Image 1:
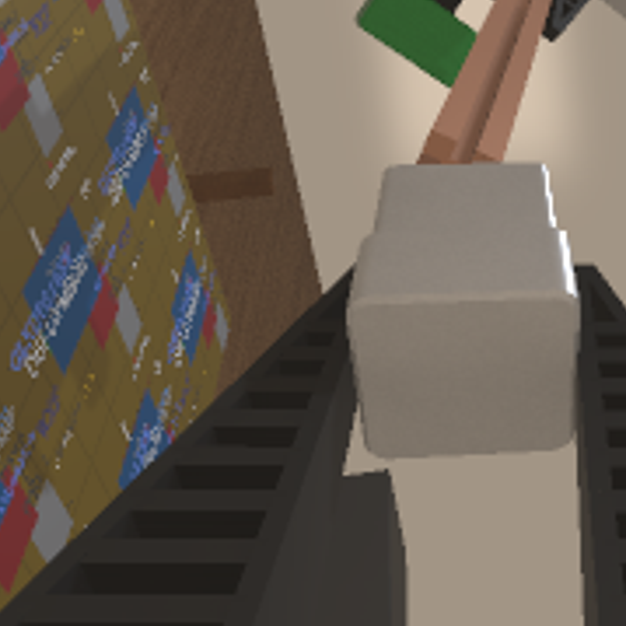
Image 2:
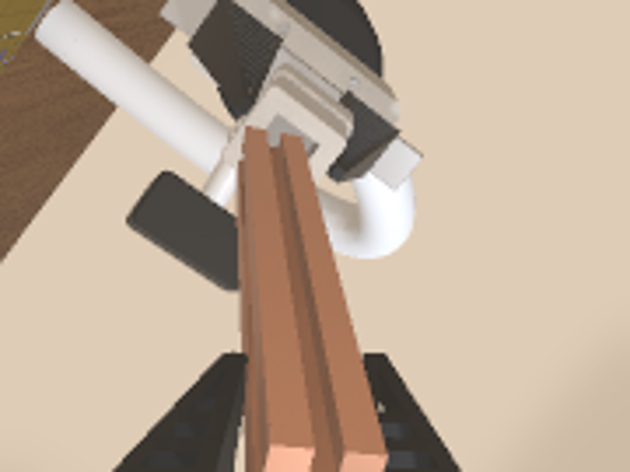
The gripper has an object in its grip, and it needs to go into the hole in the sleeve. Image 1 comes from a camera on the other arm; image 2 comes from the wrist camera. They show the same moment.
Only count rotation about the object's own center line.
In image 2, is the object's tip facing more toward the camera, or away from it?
Away
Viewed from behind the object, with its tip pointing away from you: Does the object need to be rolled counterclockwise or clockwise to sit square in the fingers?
Counterclockwise
